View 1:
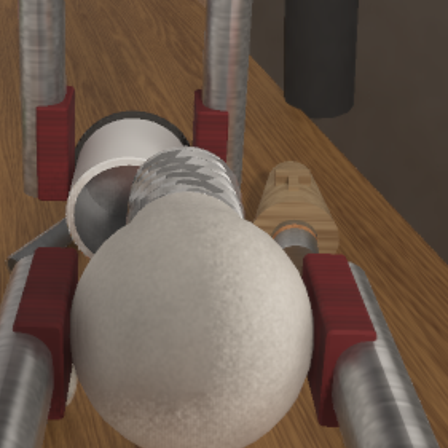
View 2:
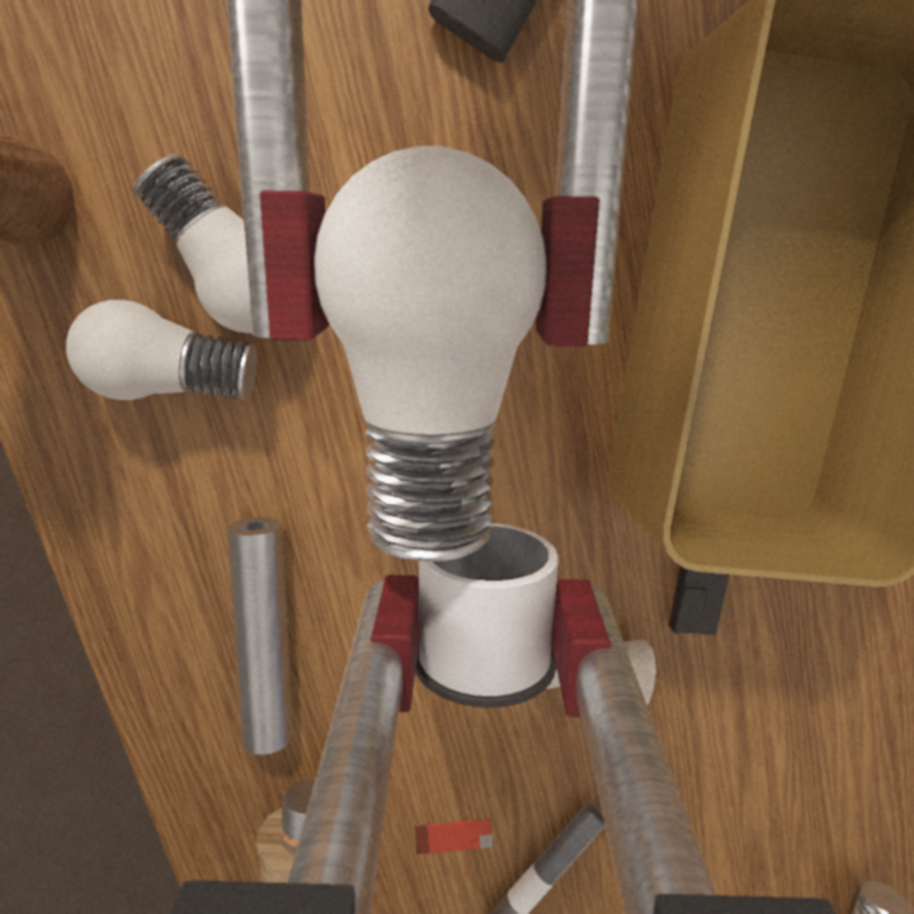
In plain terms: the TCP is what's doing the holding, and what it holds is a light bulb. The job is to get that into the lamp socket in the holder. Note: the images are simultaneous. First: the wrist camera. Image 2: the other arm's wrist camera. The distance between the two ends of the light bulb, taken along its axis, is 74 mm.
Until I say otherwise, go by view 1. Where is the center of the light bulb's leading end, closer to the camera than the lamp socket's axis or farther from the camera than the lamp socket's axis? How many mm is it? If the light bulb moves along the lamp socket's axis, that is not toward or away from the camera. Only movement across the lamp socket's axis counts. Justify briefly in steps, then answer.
View 1: leading end at [184, 195], lamp socket at [129, 216]
View 2: leading end at [429, 534], lamp socket at [488, 551]
Let g be the gap along the axis, d the offset away from view 1's camera, and s the offset to the right in view 1
s ≈ 12.9 mm
In view 1 it looks -6.0 mm out along the axis: 0.45 g + 0.89 d - 0.06 s = -6.0
In view 2 it looks 2.9 mm out along the axis: 0.89 g + 0.45 d - 0.02 s = 2.9
Solving: g = 8.8 mm, d = -10.3 mm
Final answer: Closer, 10.3 mm
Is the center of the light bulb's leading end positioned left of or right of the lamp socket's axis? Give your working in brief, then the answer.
Leading end at [184, 195], lamp socket at [129, 216]
Gap along the axis ≈ 8.7 mm
Pushed straight in, it lands at [183, 179]
Its miss has a component of 53.1 px right
Scale that way ≈ 4.12 px/mm
Offset = 53.1 / 4.12 = 12.9 mm
Final answer: Right
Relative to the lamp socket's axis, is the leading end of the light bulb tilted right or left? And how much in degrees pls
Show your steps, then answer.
Leading end at [184, 195]
50 mm back along its center line: [190, 317]
If it were straight, that would be at [190, 317]
The difference has a component of 0.0 px right
At about 5.68 px/mm, that's 0.0 / 5.68 = 0.0 mm
Its tail end leans asin(0.0 / 50) = 0° that way
Final answer: 0°
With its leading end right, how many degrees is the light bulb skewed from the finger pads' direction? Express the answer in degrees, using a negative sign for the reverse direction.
0
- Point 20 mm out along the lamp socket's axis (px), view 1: [126, 257]
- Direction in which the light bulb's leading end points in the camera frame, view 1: [0.01, -0.33, 0.95]
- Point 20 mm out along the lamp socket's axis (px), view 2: [491, 468]
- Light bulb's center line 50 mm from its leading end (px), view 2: [431, 289]
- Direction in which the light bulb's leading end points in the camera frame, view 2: [-0.02, 0.95, 0.32]
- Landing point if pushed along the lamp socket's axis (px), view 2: [429, 572]
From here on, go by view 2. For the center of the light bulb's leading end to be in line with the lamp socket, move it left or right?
Right
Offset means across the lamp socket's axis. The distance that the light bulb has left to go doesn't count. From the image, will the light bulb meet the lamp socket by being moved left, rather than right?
No
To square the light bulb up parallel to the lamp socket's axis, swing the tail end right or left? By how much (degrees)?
0°
